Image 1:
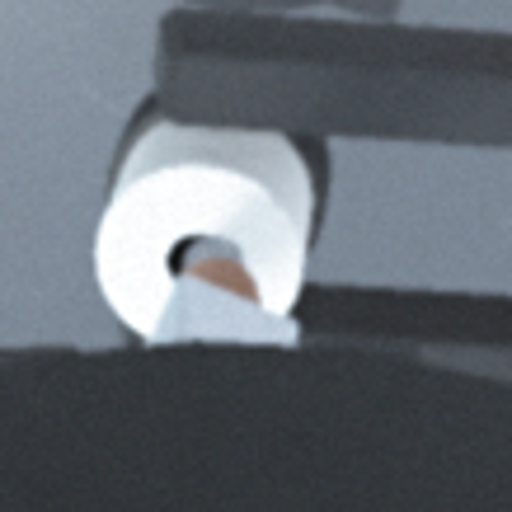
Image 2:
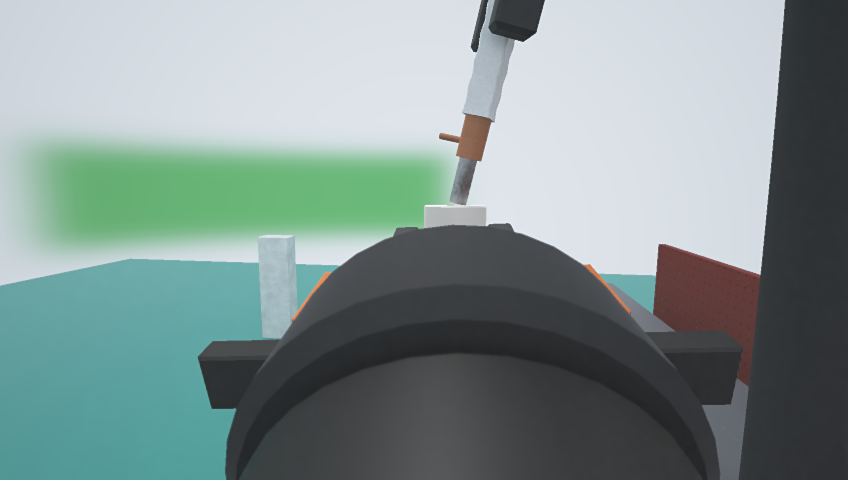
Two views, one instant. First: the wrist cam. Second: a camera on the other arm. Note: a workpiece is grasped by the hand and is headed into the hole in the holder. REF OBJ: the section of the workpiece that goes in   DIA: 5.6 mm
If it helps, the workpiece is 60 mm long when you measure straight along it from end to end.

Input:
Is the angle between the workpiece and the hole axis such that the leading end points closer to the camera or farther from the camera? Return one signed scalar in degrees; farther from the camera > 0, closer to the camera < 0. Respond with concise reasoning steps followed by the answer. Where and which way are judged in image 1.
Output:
If it were straight, the workpiece would be seen about 27° from end-on
It's seen about 14° from end-on
Its tail end leans 27 - 14 = 13° closer to the camera, so its leading end points farther from the camera
Answer: 13
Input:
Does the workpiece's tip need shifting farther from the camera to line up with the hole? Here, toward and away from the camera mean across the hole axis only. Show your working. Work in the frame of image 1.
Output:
Image 1: leading end at (214, 262), hole at (197, 263)
Image 2: leading end at (457, 203), hole at (455, 205)
Let g be the gap along the axis, d the offset away from image 1's camera, and s the offset to the right in image 1
s ≈ 1.5 mm
In image 1 it looks -0.4 mm out along the axis: 0.45 g + 0.89 d - 0.01 s = -0.4
In image 2 it looks 0.7 mm out along the axis: 1.0 g - 0.02 s = 0.7
Solving: g = 0.7 mm, d = -0.8 mm
Answer: Yes
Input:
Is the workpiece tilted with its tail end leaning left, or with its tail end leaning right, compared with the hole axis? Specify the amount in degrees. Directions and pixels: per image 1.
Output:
Right, 4°
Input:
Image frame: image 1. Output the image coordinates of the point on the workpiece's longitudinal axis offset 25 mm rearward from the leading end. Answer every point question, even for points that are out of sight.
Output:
(218, 336)
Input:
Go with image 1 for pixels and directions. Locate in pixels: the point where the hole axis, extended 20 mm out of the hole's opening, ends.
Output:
(171, 362)
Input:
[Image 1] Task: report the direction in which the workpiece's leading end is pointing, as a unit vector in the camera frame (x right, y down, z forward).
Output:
[0.06, -0.32, 0.95]
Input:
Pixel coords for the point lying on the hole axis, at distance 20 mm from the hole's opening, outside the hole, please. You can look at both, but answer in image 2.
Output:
(456, 142)
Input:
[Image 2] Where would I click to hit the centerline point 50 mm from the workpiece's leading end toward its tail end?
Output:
(498, 37)
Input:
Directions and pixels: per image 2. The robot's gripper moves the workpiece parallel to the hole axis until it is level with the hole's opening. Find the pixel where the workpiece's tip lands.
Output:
(457, 205)
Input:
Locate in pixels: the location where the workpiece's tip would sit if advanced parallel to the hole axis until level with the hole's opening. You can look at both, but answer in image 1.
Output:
(215, 259)
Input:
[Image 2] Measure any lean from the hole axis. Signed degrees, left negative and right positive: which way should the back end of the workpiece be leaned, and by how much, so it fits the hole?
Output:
-13°
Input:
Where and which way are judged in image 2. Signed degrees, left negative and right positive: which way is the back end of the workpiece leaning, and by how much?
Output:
+13°
